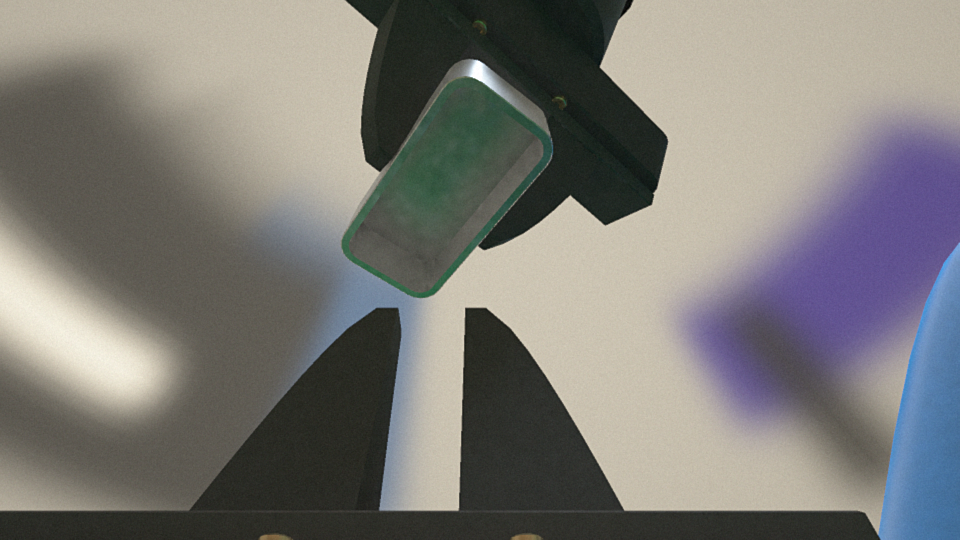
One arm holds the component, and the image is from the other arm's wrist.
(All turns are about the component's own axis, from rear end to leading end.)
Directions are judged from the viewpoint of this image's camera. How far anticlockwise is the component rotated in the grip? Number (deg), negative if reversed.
4
